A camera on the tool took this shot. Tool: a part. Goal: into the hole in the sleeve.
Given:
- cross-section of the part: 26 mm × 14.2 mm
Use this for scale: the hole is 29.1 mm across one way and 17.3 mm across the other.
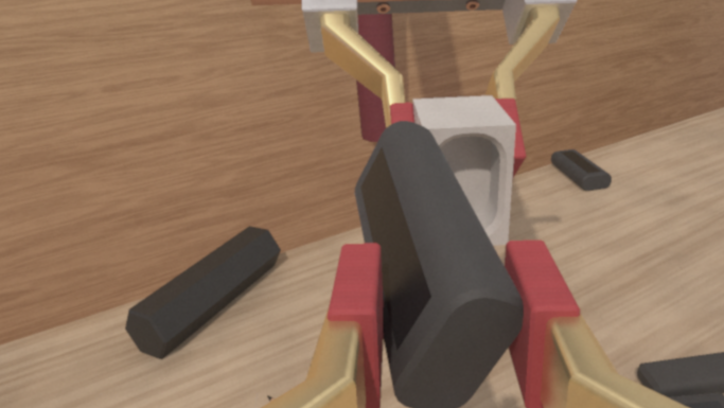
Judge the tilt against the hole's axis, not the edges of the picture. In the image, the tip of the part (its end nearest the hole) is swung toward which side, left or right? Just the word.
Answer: left
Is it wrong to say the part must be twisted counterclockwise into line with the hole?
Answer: No
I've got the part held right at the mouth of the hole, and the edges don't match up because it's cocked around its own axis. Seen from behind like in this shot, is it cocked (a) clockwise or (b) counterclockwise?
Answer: a
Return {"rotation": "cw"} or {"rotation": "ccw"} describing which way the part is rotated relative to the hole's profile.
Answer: {"rotation": "cw"}
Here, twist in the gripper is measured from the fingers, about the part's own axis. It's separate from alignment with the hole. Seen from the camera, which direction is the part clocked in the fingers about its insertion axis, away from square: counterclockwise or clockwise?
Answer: clockwise
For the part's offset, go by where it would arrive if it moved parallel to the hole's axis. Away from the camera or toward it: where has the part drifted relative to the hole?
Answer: Toward it
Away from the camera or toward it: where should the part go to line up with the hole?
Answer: Away from it
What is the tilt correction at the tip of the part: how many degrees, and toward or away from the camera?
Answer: 6.5° away from the camera
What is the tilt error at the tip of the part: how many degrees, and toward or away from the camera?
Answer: 6.5° toward the camera
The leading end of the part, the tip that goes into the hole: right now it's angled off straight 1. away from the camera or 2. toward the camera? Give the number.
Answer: 2
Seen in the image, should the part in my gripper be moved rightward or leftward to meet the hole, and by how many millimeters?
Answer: Rightward, 16.4 mm
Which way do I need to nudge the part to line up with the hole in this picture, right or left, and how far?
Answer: Right, 16.4 mm
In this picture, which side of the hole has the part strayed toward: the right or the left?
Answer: It has strayed toward the left.
